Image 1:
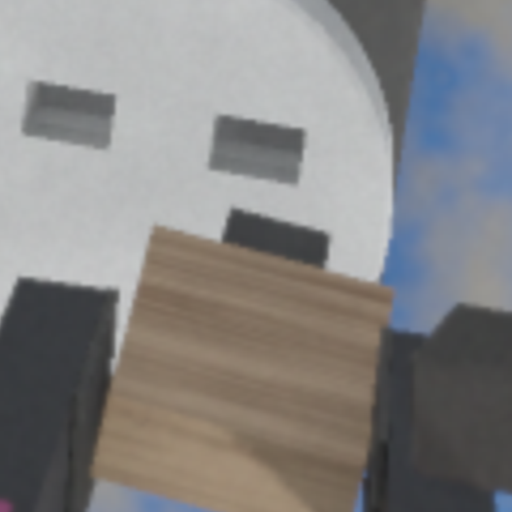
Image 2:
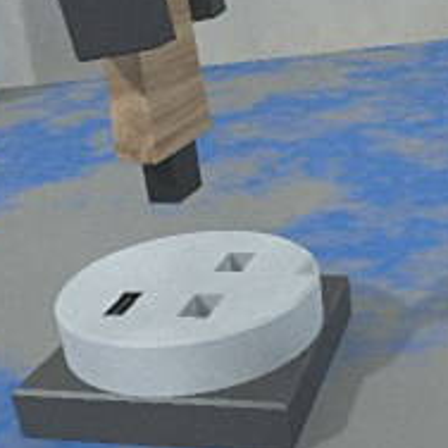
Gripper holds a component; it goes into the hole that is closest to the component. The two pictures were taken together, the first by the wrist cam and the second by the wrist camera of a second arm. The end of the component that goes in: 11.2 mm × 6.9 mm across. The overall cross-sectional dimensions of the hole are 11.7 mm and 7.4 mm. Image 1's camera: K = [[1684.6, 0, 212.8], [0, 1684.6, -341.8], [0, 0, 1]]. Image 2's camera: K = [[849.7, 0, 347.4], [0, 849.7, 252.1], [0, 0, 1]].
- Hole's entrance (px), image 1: (256, 149)
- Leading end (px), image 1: (274, 248)
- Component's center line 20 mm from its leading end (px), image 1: (255, 337)
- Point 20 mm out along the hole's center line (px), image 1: (240, 213)
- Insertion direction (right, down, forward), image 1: [0.12, -0.08, 0.99]
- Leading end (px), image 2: (176, 195)
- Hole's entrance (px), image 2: (201, 305)
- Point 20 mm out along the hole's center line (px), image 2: (188, 224)
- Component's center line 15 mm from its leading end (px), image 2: (164, 125)
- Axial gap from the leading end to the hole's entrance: 2.84 cm
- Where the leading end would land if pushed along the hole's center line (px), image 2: (196, 314)
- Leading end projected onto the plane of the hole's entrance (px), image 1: (292, 152)
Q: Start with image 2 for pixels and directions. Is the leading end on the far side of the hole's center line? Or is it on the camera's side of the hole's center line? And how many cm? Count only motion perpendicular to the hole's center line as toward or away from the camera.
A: 0.43 cm to the camera's side
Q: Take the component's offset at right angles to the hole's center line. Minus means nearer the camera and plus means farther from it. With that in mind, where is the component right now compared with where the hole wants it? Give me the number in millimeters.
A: -4.3 mm
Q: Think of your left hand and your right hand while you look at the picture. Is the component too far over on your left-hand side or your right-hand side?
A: It's too far over on the left-hand side.
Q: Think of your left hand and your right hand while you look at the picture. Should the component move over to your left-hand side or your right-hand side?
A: It should move over to the right-hand side.
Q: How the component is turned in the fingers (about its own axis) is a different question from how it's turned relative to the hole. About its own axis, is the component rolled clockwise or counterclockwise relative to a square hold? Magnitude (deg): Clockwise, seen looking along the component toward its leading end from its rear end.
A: 7° clockwise
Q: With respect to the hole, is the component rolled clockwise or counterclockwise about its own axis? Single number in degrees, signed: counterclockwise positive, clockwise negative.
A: -4
